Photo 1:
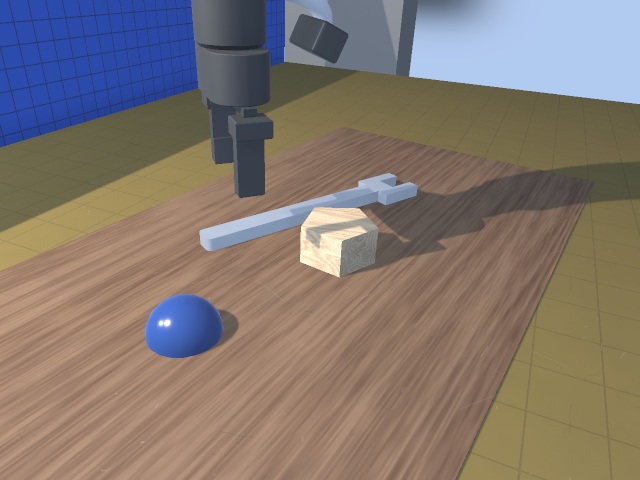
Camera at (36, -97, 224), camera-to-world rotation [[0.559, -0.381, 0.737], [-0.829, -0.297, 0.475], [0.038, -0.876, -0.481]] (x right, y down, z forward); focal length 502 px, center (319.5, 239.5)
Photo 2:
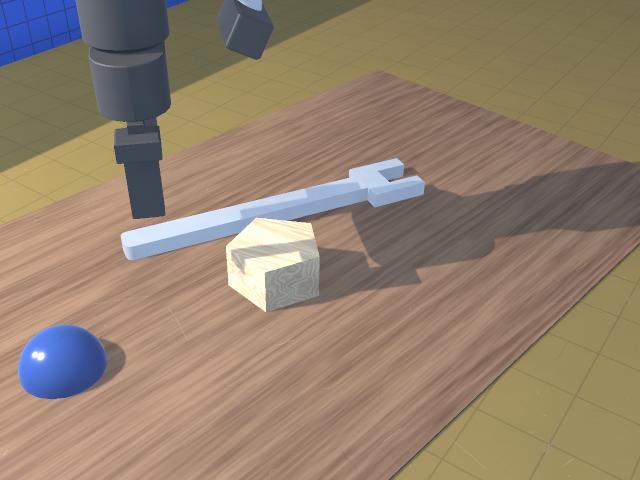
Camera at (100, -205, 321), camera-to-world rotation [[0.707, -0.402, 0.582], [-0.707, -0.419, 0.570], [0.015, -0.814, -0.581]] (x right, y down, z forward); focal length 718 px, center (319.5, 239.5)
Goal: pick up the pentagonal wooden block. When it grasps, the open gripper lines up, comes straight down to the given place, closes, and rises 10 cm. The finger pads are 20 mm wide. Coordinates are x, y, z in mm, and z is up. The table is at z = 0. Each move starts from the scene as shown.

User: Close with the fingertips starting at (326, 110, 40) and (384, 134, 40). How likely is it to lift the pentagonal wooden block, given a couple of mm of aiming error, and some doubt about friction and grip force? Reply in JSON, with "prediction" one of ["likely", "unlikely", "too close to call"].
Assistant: {"prediction": "unlikely"}

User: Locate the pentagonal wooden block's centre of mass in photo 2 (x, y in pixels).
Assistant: (276, 262)

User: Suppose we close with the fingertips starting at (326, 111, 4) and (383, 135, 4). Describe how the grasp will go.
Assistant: It's held firmly, and lifts cleanly.

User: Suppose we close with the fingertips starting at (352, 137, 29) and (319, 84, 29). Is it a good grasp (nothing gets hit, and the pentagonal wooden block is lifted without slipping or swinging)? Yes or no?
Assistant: No

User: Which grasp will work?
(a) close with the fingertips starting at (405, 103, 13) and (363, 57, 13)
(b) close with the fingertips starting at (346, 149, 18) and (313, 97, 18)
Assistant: (a)

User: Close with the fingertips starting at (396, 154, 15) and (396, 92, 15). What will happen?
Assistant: A finger hits the pentagonal wooden block on the way in.

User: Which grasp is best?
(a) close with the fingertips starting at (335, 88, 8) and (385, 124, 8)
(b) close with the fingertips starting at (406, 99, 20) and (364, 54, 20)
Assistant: (b)

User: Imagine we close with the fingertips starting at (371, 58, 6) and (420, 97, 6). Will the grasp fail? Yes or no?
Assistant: Yes

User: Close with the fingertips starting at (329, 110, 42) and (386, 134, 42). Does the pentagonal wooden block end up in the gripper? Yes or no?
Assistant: No

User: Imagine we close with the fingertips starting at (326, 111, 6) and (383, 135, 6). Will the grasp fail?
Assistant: No.
